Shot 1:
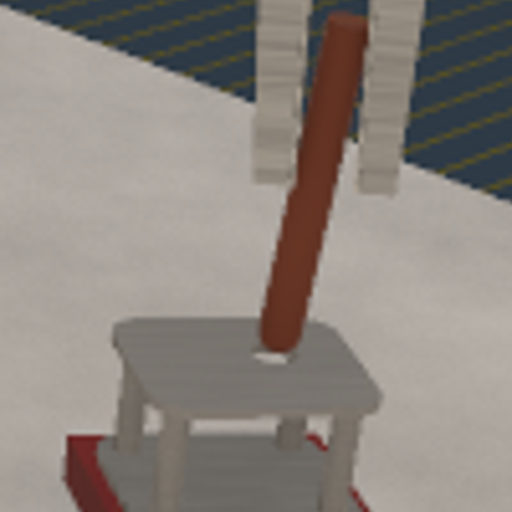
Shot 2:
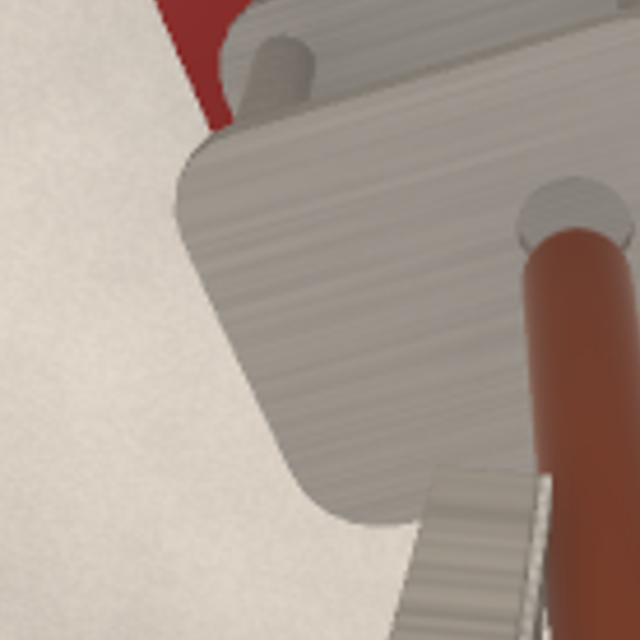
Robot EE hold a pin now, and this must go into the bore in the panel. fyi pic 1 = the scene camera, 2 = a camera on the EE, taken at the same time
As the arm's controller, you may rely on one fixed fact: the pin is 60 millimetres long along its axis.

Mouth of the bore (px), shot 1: (275, 353)
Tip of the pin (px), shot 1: (275, 351)
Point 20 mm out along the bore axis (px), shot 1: (291, 246)
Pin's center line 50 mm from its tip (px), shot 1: (337, 76)
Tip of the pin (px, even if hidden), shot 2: (574, 256)
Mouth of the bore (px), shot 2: (574, 227)
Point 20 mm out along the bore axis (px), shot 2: (572, 386)
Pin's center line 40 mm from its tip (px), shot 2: (615, 606)
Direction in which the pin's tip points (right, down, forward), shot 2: [-0.10, -0.33, 0.94]
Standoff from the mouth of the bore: 1 mm
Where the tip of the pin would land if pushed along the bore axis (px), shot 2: (574, 248)
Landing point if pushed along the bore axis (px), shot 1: (274, 357)
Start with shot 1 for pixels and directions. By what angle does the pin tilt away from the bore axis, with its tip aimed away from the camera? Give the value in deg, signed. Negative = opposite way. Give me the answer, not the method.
-1
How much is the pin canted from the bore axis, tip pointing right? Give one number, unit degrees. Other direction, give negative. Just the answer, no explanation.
-4
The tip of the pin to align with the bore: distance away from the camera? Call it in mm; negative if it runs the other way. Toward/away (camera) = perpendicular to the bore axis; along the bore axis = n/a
2
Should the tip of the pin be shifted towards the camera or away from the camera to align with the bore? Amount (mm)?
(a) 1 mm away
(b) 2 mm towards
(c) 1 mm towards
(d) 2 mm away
d
